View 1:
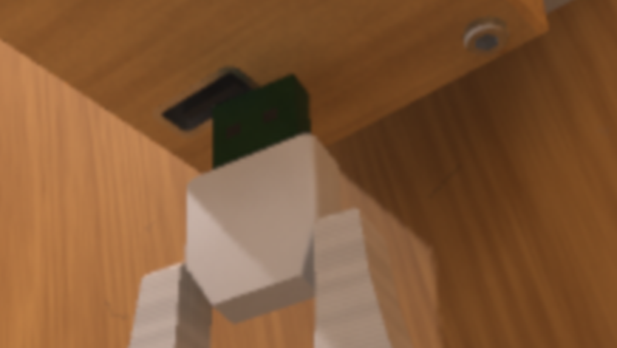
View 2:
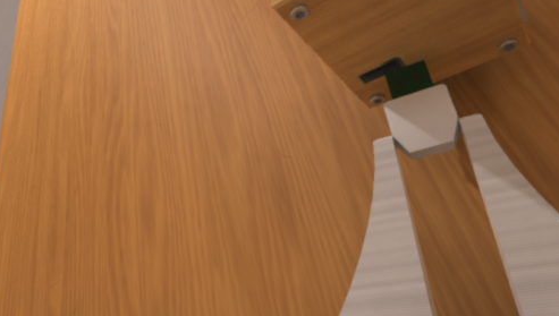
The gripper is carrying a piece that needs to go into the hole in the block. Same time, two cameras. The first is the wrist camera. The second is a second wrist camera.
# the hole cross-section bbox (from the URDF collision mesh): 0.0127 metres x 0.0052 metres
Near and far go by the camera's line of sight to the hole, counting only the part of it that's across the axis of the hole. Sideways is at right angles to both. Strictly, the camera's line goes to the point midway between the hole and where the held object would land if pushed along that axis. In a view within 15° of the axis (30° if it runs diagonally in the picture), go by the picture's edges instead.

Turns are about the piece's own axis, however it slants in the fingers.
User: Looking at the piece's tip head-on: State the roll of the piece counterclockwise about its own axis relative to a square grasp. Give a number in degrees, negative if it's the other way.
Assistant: 0
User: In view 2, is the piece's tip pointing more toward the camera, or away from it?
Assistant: Away
